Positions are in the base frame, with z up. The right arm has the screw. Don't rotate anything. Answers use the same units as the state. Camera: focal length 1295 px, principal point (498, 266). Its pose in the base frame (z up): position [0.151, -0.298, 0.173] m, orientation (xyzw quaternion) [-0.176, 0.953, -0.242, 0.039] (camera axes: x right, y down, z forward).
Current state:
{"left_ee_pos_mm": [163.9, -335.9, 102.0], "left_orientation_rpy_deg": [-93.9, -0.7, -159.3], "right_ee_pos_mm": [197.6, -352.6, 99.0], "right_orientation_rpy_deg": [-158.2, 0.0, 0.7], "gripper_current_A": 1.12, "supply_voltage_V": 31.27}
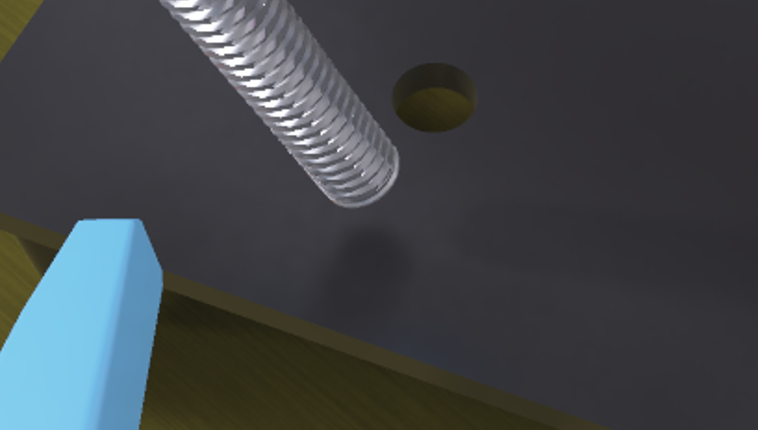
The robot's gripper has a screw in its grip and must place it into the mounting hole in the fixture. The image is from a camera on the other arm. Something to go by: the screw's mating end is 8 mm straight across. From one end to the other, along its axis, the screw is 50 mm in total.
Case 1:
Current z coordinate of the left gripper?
102.0

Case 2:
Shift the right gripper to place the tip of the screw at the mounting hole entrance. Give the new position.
[197.1, -368.6, 90.9]
